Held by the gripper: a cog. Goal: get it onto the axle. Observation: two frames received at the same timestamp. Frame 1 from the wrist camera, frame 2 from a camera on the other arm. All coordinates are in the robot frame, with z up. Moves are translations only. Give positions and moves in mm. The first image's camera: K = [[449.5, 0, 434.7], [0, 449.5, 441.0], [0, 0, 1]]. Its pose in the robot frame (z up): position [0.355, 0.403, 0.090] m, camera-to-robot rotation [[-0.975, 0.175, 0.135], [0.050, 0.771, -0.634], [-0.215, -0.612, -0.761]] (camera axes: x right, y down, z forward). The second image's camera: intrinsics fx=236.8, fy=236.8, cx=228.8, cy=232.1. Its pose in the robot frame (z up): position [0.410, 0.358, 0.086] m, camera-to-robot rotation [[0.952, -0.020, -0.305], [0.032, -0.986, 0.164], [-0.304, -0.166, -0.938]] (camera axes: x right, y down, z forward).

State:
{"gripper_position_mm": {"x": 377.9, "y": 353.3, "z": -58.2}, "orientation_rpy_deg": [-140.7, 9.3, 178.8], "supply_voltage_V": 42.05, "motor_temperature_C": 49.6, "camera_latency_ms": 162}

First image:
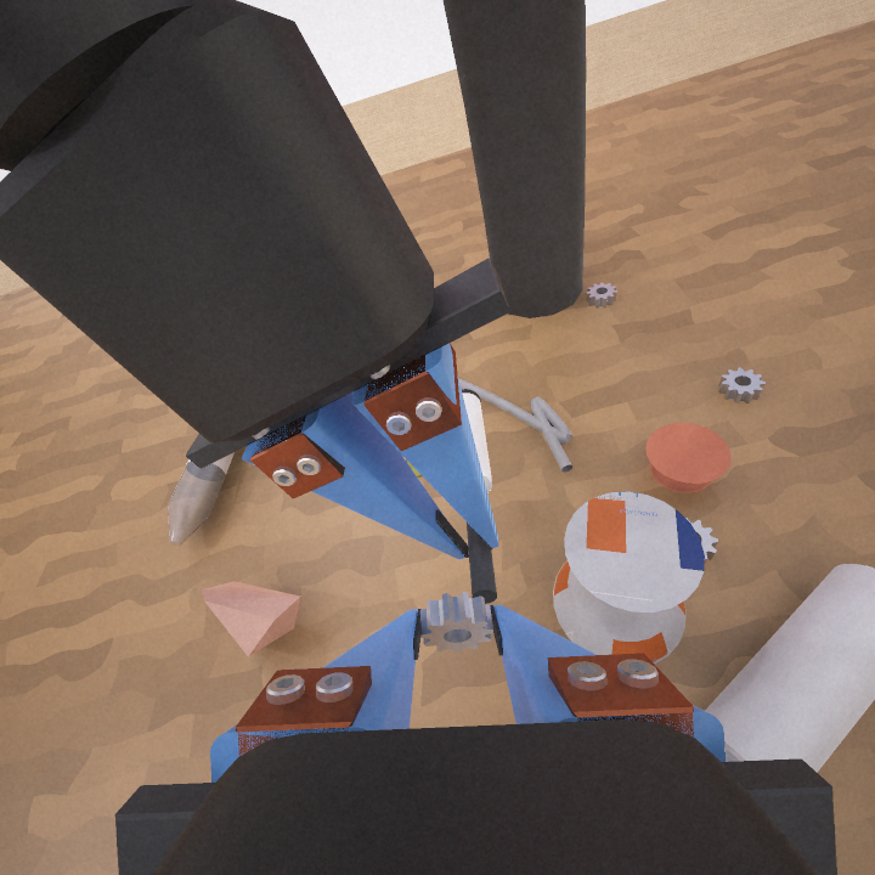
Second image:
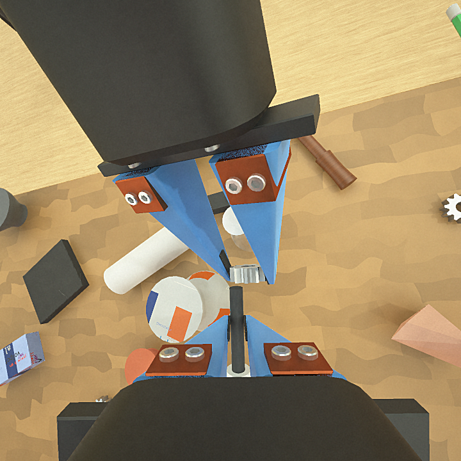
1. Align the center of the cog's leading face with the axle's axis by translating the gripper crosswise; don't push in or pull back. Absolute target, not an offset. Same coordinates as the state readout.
{"x": 368.5, "y": 354.2, "z": -62.4}
